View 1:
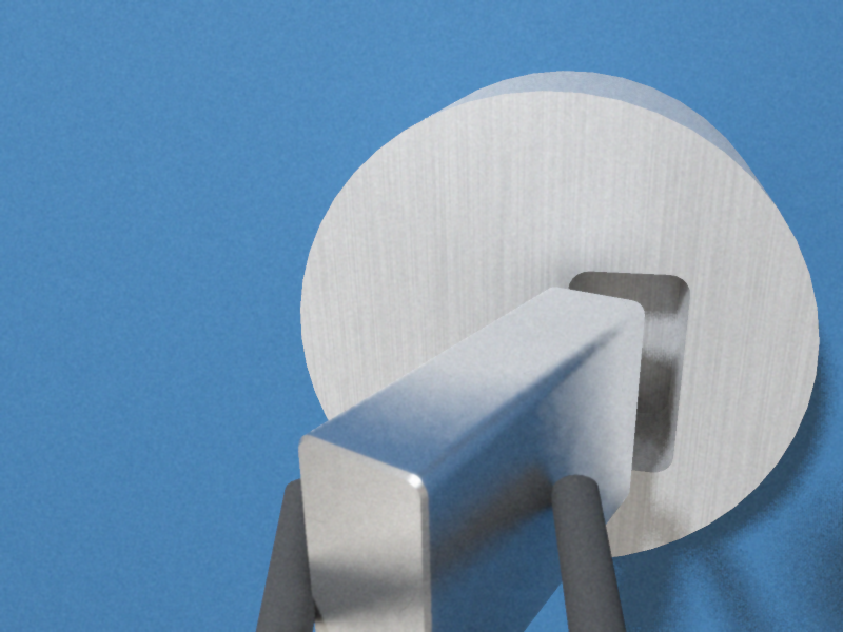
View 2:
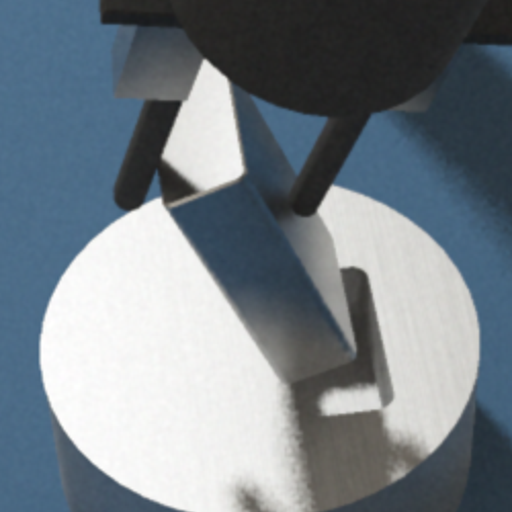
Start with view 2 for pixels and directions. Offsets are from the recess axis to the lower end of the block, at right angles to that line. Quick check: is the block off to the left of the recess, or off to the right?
It's off to the left.
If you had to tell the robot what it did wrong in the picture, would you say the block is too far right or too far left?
I'd say it's too far left.
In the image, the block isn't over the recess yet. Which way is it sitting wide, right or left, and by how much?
Left, 7.9 mm
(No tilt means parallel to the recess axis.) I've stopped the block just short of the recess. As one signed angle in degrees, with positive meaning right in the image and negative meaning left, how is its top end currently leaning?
-21°
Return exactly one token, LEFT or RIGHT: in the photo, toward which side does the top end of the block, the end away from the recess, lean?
LEFT
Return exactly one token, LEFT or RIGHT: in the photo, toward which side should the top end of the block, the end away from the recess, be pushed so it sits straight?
RIGHT
